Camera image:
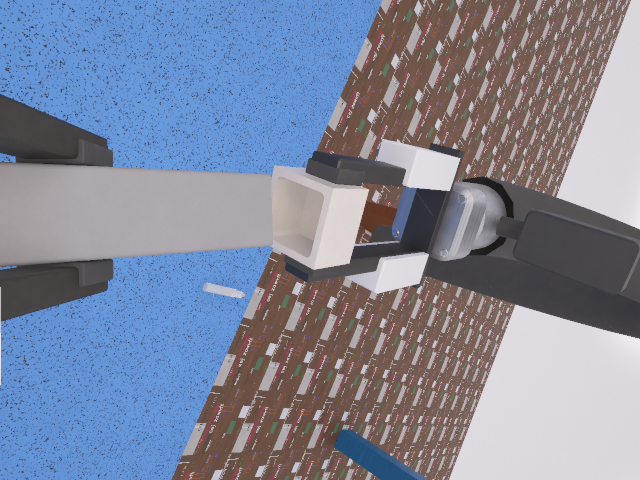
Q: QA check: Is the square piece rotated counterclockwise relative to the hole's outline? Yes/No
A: Yes

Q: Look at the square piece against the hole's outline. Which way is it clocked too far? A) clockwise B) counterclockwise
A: B

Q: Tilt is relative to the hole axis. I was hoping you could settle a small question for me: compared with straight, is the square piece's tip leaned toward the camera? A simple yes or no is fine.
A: Yes

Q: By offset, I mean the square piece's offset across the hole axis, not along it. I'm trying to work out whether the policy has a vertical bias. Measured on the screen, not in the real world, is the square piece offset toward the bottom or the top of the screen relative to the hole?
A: Top

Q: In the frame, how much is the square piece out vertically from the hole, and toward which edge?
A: 3 mm, toward the top edge
